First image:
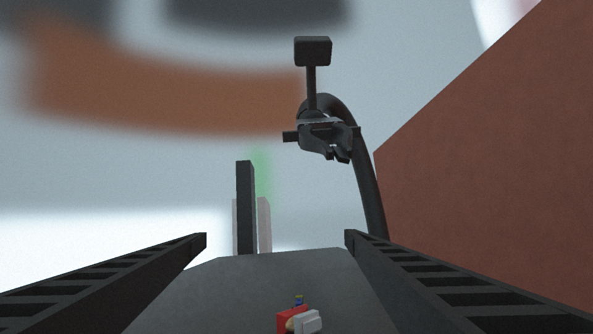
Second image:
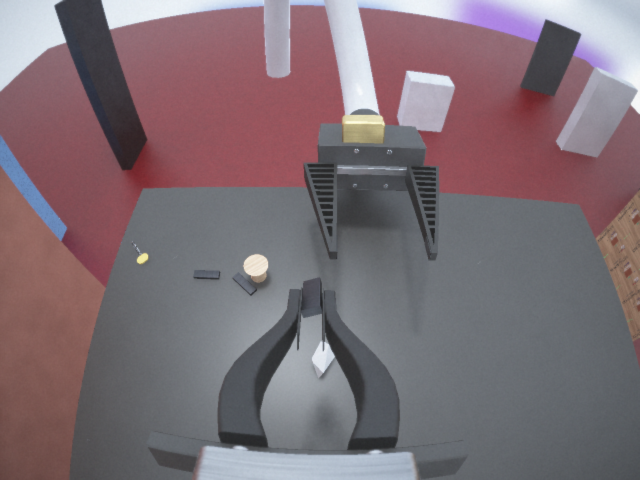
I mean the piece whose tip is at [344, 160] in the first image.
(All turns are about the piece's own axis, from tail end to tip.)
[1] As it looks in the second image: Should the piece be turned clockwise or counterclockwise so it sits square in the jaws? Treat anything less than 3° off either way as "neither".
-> Clockwise

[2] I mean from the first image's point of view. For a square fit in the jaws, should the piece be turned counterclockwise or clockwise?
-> Counterclockwise

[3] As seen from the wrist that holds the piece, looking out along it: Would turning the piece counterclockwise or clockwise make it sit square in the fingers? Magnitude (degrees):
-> Clockwise, 18°

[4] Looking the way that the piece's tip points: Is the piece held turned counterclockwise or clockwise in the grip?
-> Counterclockwise
